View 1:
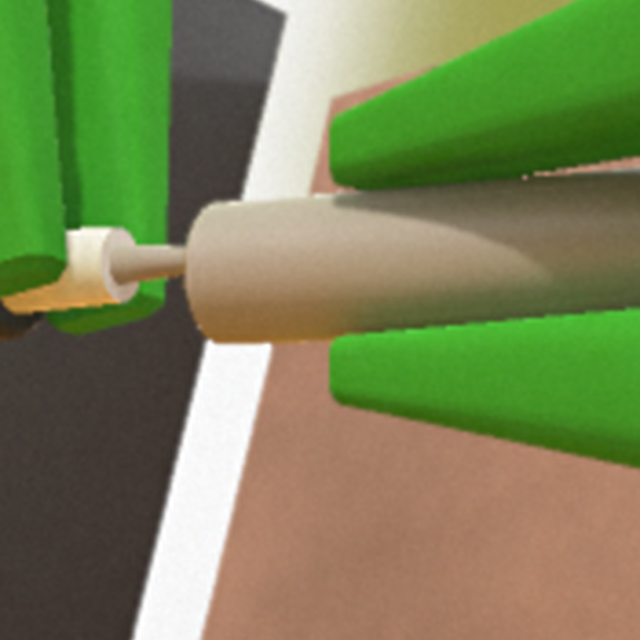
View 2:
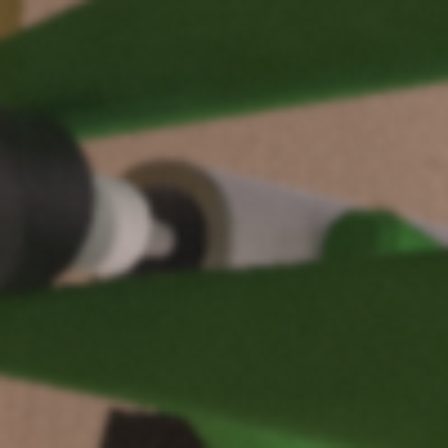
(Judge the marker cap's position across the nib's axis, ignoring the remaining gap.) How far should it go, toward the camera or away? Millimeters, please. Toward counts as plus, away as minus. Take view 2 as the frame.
+1.3 mm

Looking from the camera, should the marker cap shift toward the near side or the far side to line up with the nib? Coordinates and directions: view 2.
Near side

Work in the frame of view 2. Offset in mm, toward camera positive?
-1.3 mm
